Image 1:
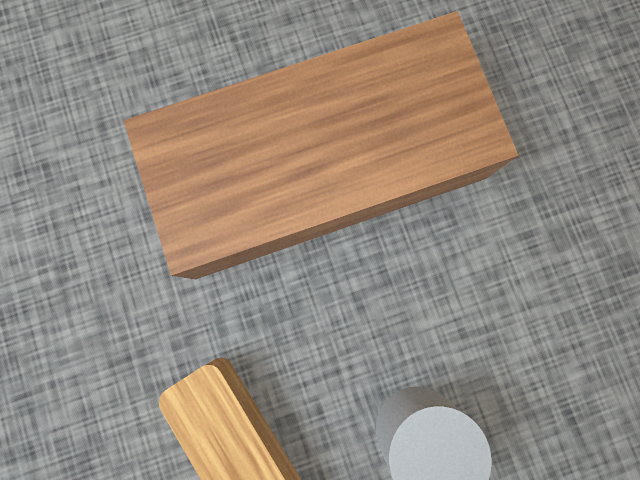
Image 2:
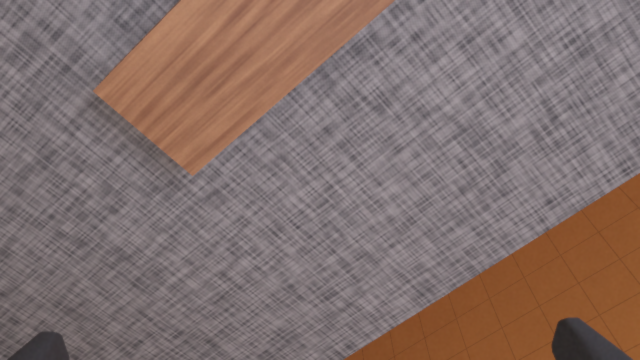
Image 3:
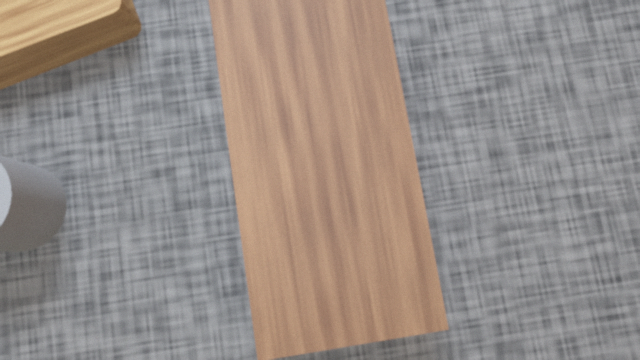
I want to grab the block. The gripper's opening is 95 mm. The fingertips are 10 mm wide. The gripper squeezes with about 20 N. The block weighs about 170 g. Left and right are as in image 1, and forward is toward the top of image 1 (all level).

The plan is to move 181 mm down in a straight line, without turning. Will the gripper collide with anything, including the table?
Yes
